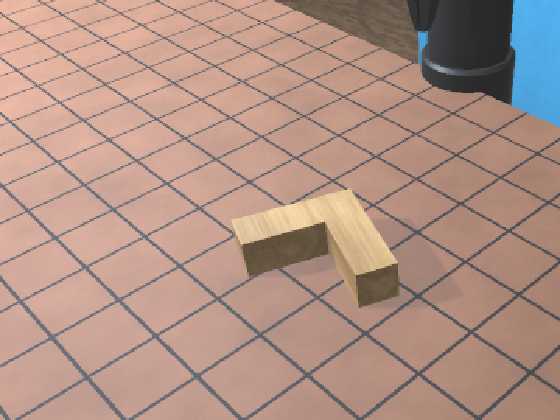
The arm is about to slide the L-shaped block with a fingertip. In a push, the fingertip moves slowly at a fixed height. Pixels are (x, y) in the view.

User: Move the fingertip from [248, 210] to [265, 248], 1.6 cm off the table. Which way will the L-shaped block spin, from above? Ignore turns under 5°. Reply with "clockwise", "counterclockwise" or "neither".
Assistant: counterclockwise
